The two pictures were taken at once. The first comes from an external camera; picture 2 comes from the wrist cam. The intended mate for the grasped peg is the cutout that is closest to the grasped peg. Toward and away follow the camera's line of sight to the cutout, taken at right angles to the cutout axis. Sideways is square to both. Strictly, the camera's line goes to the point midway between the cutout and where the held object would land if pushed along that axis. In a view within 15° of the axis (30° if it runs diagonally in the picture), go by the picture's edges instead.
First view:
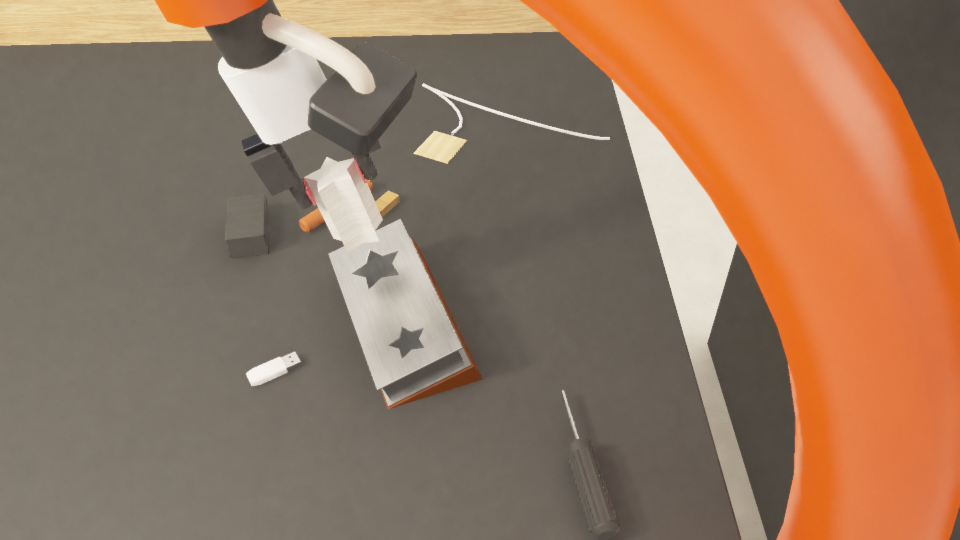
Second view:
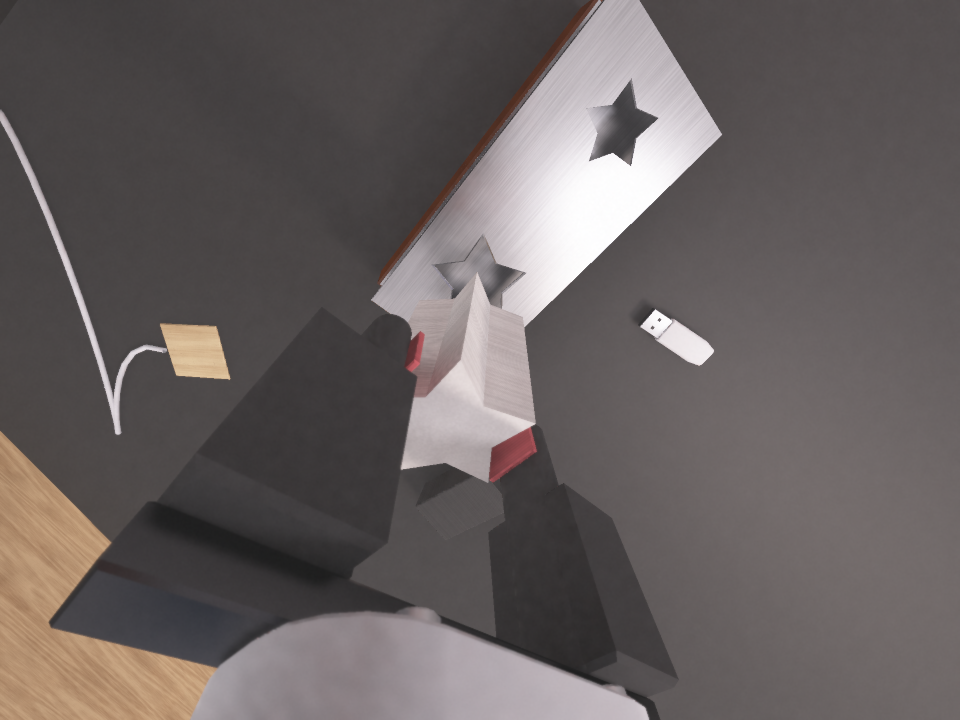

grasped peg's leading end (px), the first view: (359, 234)
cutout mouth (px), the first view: (377, 267)
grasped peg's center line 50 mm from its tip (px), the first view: (337, 185)
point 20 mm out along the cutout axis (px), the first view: (368, 251)
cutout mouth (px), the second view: (478, 284)
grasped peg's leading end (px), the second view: (469, 323)
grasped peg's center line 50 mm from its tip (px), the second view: (455, 399)
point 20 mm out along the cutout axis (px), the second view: (480, 299)
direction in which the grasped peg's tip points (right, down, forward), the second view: [0.05, -0.53, 0.85]
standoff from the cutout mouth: 33.9 mm
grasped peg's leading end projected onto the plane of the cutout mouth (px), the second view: (467, 294)
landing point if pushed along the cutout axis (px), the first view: (375, 260)
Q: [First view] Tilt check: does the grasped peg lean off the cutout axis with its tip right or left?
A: left
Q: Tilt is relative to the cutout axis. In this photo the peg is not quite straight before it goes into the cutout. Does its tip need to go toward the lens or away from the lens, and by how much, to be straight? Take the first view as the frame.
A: Away from the lens, 4°
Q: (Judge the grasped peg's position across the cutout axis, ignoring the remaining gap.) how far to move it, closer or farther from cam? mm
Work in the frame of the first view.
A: closer, 7.4 mm
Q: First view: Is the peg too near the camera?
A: No
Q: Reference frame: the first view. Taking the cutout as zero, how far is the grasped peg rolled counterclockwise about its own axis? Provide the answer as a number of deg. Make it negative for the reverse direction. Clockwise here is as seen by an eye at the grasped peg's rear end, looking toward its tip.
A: -3
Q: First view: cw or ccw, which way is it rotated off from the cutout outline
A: cw
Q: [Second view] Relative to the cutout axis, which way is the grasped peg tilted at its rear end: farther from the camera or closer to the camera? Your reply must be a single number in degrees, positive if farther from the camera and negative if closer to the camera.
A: +1
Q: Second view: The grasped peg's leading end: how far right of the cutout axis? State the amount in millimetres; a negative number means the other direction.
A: -5.8
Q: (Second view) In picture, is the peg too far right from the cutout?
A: No
